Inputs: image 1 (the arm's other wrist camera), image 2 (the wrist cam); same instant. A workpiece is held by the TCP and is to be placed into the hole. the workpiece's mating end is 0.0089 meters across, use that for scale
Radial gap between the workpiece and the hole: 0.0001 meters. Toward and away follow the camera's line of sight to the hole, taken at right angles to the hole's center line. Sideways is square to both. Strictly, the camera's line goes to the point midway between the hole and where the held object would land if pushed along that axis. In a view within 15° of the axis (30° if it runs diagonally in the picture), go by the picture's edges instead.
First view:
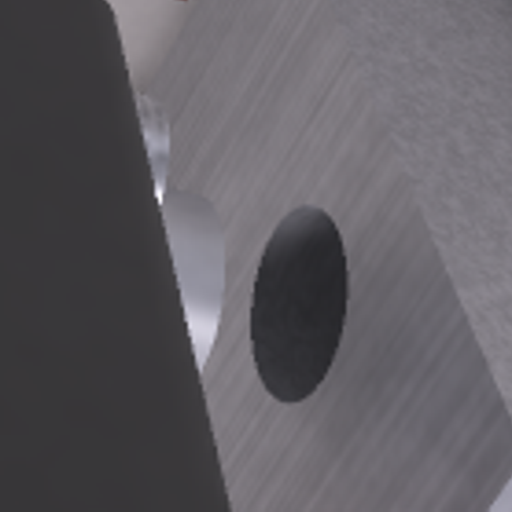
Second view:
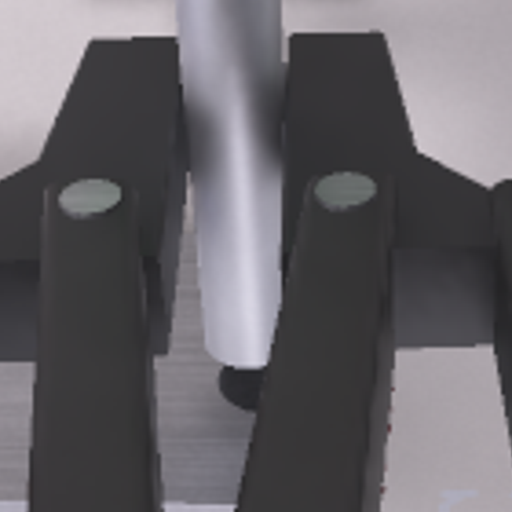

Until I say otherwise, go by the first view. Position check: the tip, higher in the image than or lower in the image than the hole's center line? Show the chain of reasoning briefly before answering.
Tip at (187, 291), hole at (297, 301)
Gap along the axis ≈ 5.4 mm
Pushed straight in, it lands at (284, 321)
Its miss has a component of 22.9 px toward the bottom of the picture
Scale that way ≈ 21.94 px/mm
Offset = 22.9 / 21.94 = 1.0 mm
Answer: Lower
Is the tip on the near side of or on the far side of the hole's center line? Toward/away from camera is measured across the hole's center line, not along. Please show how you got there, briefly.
The first view: tip at (187, 291), hole at (297, 301)
The second view: tip at (251, 338), hole at (264, 381)
Let g be the gap along the axis, d the offset away from the first view's camera, and s the offset downward in the first view
s ≈ 1.0 mm
In the first view it looks 5.2 mm out along the axis: 0.87 g + 0.49 d = 5.2
In the second view it looks -1.4 mm across the axis (right is positive): -0.65 d - 0.76 s = -1.4
Solving: g = 5.4 mm, d = 1.0 mm
Answer: Far side
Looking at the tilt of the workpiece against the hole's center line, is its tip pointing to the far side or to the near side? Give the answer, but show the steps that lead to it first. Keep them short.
If it were straight, the workpiece would be seen about 63° from end-on
It's seen about 68° from end-on
Its tail end leans 68 - 63 = 5° to the far side, so its tip points to the near side
Answer: Near side
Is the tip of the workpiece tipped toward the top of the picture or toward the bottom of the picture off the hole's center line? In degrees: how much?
Up, 2°
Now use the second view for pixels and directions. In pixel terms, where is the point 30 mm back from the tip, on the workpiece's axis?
(232, 63)
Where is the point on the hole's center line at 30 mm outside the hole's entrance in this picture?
(273, 126)
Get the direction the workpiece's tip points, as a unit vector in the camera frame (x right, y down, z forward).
[-0.01, 0.83, 0.56]
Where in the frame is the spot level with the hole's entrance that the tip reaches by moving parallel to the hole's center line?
(250, 380)
